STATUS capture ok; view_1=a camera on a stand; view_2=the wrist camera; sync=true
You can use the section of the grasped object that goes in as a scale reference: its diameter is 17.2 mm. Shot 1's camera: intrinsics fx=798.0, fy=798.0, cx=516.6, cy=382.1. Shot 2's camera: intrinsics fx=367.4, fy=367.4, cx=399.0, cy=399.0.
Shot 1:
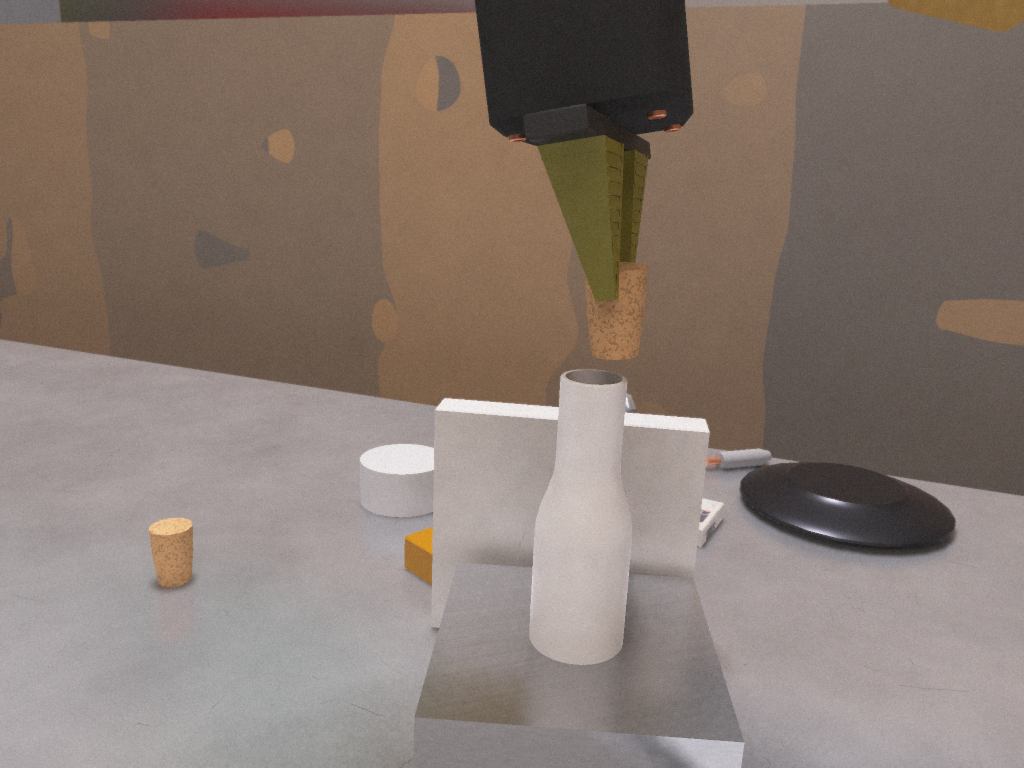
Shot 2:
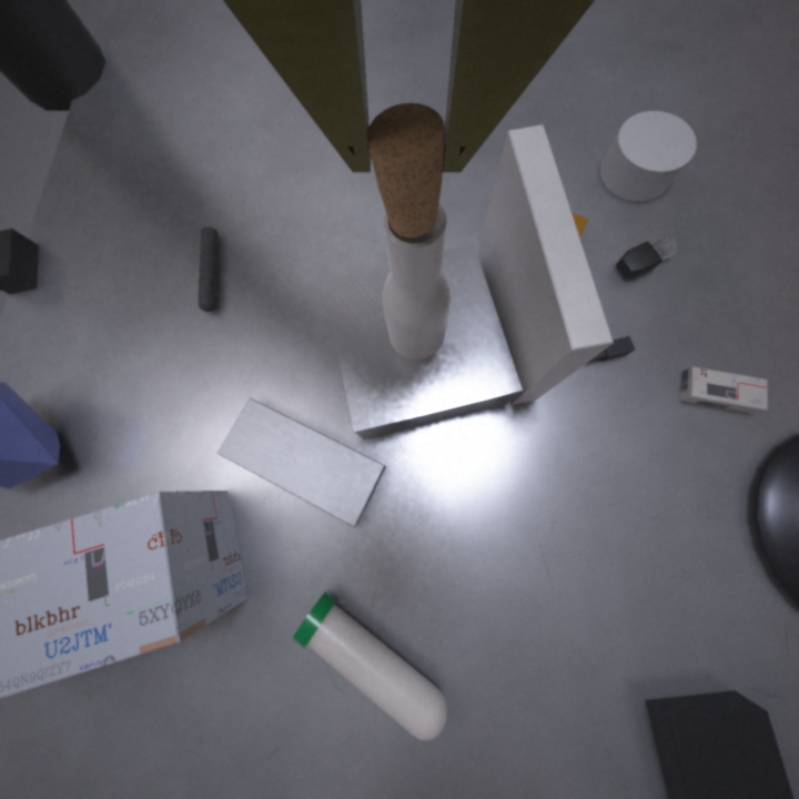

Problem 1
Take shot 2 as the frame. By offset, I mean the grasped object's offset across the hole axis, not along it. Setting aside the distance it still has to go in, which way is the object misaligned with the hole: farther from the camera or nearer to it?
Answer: Nearer
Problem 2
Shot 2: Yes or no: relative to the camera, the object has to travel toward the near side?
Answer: No
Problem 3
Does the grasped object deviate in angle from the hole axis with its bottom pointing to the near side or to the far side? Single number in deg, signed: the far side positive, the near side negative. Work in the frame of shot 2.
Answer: -3
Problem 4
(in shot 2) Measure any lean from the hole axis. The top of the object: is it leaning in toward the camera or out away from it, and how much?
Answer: Out away from the camera, 3 degrees
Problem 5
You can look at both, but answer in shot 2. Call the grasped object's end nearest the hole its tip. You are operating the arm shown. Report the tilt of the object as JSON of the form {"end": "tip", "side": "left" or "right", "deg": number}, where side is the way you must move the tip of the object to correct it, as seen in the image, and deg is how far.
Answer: {"end": "tip", "side": "left", "deg": 3}
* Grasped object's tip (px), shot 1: (614, 353)
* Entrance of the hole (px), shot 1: (594, 377)
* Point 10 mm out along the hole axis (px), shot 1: (596, 345)
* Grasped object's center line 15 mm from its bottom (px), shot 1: (615, 305)
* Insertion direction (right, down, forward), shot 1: [-0.04, 0.96, 0.26]
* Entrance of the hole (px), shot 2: (414, 219)
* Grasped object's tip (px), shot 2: (412, 217)
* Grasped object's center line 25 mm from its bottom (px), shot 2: (406, 138)
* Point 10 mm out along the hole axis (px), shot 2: (414, 196)
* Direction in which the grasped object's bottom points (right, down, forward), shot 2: [0.10, 0.28, 0.96]
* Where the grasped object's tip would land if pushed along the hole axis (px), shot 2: (413, 235)
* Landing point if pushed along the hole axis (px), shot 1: (612, 379)
